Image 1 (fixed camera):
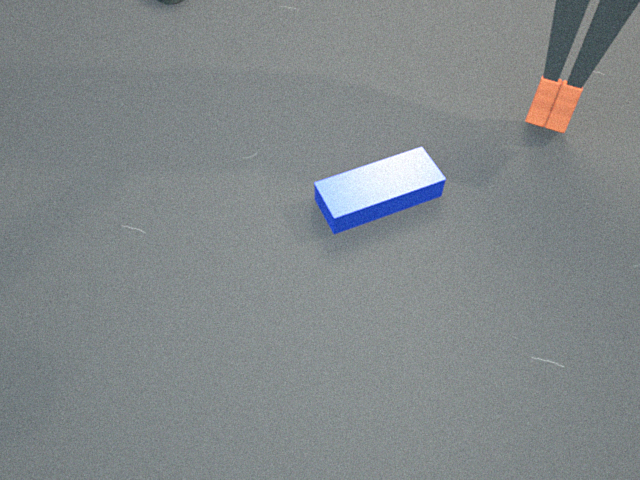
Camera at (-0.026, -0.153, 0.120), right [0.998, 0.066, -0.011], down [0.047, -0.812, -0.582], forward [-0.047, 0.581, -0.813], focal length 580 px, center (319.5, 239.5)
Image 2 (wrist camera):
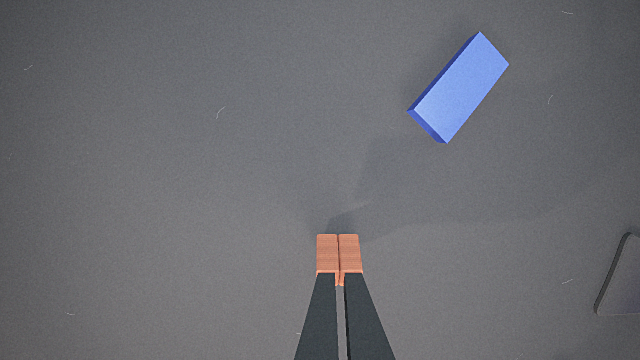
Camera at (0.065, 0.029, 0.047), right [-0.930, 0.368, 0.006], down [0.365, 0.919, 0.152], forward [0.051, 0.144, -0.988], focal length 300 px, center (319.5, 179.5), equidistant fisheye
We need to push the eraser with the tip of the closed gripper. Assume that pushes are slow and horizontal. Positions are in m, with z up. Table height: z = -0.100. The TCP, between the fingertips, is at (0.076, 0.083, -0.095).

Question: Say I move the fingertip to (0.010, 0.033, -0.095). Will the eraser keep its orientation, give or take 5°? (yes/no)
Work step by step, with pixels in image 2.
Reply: The push goes from (337, 242) to (424, 103).
In image 2, it goes mostly up.
The center of mass is at (460, 86).
The push's line passes left of the center of mass.
Pushing up, left of the center of mass, turns it clockwise.
Answer: no
